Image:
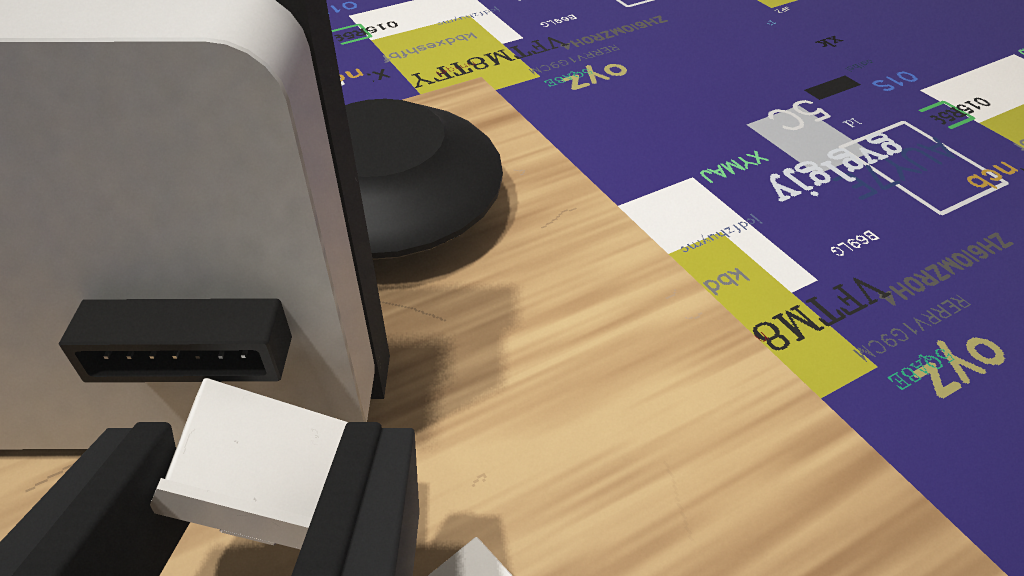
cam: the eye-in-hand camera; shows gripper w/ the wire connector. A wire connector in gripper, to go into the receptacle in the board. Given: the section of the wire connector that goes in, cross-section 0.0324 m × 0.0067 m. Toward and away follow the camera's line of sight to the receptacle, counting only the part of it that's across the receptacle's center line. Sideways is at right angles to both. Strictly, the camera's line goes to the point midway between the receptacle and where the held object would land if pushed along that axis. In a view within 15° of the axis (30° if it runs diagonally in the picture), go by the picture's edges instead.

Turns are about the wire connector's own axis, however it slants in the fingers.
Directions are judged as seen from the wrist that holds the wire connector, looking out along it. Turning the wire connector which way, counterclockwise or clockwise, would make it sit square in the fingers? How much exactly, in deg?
counterclockwise, 29 deg
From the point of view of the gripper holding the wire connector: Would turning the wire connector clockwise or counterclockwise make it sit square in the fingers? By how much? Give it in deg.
counterclockwise, 29 deg
